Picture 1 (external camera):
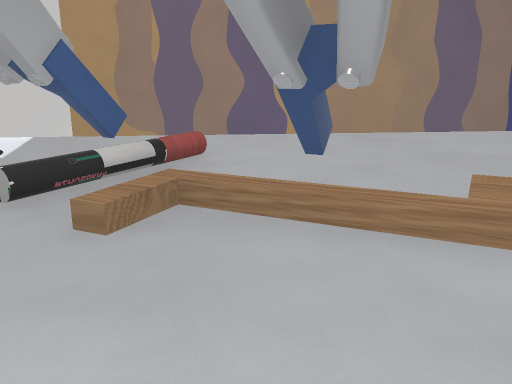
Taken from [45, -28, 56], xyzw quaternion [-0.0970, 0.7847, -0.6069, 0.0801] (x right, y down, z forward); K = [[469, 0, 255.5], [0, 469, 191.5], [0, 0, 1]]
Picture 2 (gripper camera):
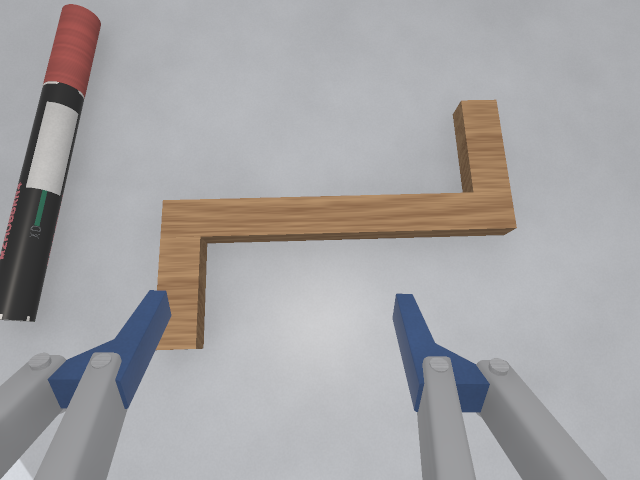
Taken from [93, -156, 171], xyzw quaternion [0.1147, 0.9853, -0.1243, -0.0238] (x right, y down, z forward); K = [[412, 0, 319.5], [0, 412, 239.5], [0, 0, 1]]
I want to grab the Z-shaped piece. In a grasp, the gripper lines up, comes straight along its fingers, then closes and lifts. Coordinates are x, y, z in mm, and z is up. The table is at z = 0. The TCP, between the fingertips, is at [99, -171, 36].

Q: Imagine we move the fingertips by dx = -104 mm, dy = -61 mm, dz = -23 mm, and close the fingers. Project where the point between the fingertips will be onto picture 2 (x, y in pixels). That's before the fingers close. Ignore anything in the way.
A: [491, 116]

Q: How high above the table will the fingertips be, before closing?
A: 13 mm

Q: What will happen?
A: It's held firmly, and lifts cleanly.

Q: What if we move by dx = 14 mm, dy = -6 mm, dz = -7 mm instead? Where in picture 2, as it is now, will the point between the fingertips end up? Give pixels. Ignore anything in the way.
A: [238, 298]

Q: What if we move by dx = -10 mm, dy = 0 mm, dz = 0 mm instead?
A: [310, 298]

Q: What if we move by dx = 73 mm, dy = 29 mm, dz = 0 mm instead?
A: [60, 457]

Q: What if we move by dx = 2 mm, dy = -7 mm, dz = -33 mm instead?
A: [279, 296]

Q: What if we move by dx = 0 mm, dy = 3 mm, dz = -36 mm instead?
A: [289, 321]

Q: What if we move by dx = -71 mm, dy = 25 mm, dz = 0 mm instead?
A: [513, 330]
